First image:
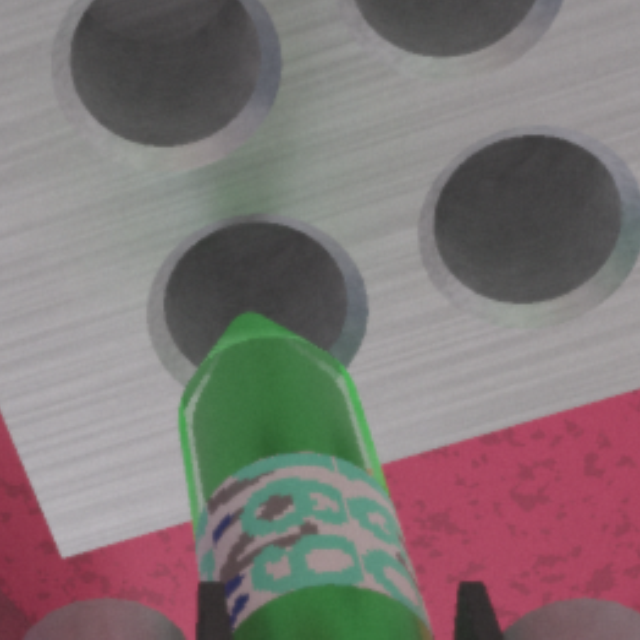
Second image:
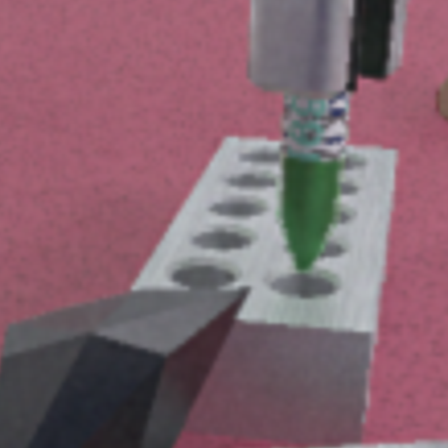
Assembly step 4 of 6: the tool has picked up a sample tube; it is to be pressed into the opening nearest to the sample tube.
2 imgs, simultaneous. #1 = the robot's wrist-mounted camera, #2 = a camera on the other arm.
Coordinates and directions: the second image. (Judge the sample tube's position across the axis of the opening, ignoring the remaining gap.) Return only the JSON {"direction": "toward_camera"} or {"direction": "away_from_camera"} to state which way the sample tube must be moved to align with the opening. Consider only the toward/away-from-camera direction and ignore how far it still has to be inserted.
{"direction": "away_from_camera"}
